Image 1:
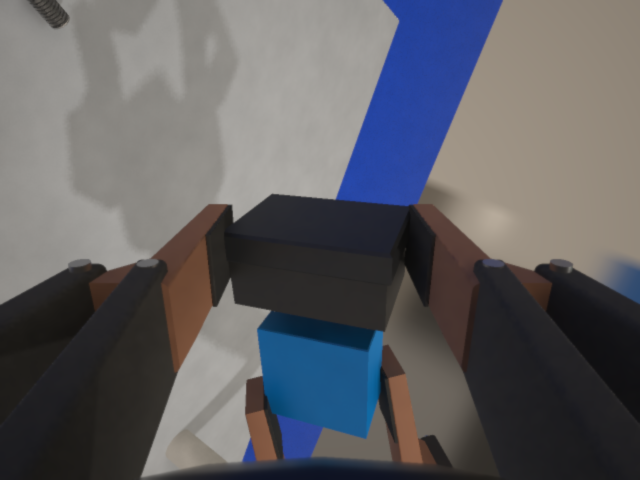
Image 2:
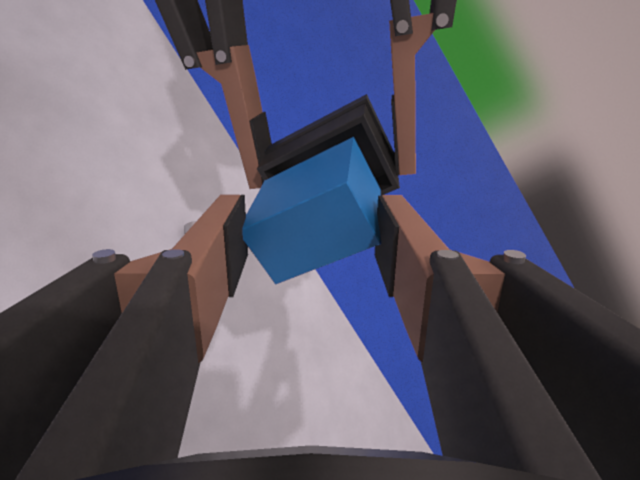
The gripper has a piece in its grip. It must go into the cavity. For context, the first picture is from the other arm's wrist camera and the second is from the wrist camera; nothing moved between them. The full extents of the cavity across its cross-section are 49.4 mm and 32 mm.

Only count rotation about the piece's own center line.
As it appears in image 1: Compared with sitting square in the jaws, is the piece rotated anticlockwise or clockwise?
clockwise

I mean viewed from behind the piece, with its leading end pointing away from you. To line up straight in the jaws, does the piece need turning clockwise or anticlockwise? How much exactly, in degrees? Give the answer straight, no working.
clockwise, 30 degrees

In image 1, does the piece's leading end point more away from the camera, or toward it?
toward
